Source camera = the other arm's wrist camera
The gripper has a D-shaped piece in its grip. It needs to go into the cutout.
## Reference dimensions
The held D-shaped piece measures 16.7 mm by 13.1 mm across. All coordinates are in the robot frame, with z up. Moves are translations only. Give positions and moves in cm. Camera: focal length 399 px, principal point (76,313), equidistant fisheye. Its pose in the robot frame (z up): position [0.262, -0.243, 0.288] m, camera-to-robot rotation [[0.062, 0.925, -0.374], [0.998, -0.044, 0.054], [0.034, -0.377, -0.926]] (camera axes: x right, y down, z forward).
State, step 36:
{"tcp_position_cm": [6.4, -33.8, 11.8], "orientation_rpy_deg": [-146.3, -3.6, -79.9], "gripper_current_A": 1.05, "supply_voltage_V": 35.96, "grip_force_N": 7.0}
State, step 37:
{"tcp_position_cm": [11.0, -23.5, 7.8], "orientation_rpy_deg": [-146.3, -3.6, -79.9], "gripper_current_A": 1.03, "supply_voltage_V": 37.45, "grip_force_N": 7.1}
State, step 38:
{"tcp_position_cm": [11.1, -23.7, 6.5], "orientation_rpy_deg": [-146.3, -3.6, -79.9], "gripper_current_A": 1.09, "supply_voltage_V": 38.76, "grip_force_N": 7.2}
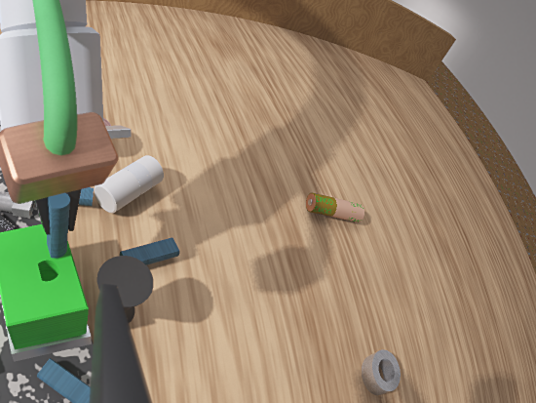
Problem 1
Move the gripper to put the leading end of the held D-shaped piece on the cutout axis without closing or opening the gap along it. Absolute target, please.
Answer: [12.8, -24.3, 6.6]

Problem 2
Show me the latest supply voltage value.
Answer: 38.76 V
